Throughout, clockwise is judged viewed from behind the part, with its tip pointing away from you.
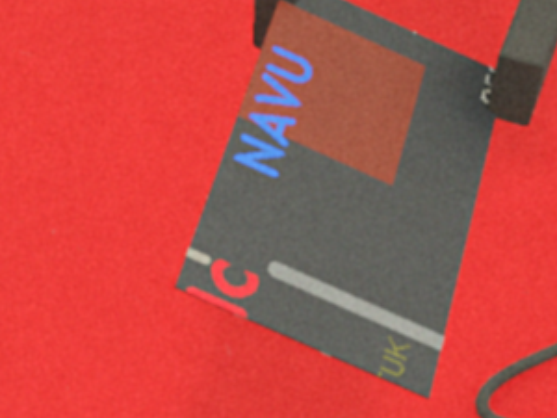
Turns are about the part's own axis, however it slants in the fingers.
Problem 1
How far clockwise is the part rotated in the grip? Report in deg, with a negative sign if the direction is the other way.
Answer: -19

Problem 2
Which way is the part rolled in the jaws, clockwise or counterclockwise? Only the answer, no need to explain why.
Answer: Counterclockwise
